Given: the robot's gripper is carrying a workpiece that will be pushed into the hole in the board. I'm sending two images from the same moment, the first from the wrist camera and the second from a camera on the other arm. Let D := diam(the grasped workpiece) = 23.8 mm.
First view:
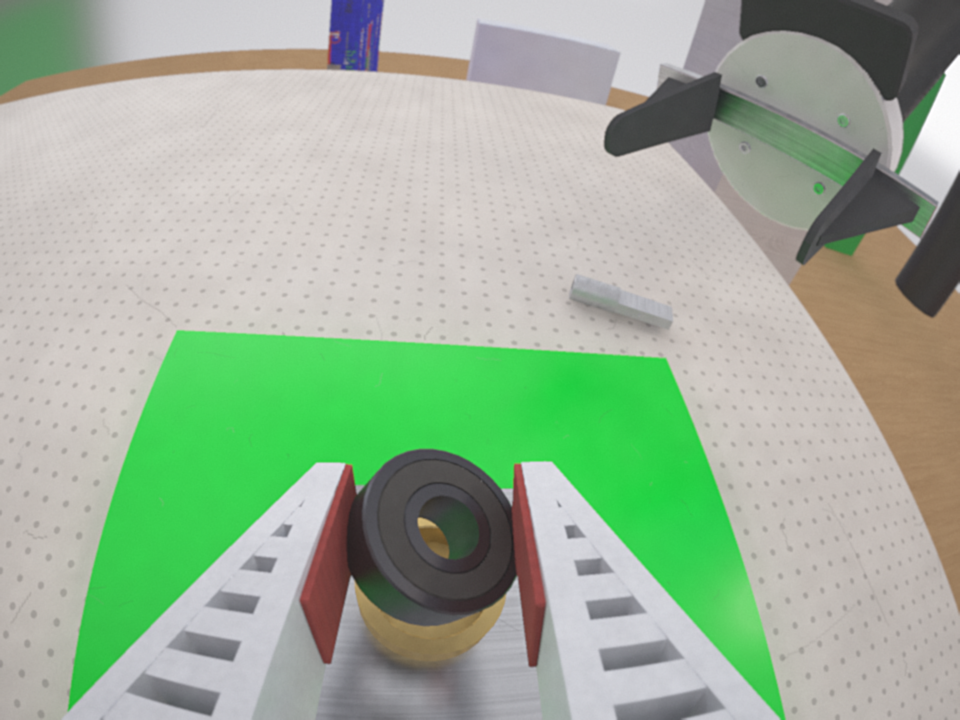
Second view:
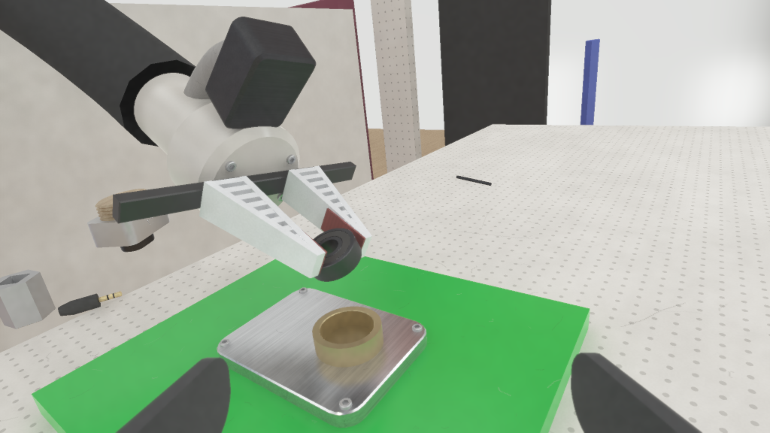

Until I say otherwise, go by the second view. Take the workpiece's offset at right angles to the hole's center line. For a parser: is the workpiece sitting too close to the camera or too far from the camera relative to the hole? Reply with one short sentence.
It is too far from the camera.
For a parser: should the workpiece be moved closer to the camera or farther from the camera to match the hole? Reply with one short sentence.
It should be moved closer to the camera.
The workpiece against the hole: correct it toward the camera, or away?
toward the camera
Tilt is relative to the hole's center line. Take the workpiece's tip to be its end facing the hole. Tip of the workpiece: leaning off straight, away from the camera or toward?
Away
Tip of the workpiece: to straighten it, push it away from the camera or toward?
Toward
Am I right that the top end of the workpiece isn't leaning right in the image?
Yes
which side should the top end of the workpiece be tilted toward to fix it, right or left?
right
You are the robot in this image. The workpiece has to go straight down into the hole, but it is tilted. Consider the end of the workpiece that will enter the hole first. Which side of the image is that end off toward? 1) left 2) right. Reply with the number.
2
